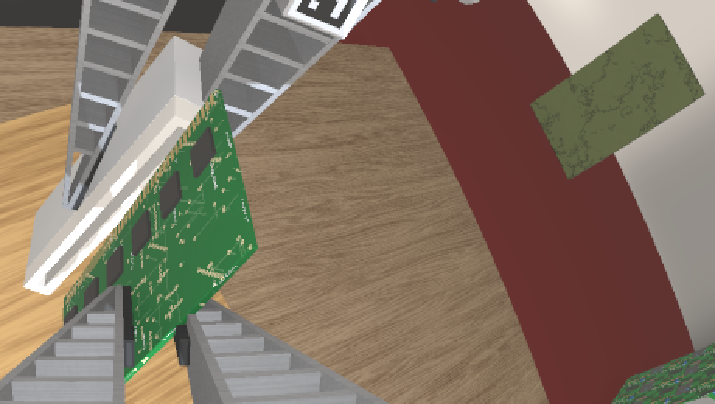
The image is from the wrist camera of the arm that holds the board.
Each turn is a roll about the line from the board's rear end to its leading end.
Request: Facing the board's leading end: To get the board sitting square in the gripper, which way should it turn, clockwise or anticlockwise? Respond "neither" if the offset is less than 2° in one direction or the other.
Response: Clockwise
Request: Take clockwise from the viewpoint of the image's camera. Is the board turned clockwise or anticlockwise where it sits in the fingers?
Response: Clockwise
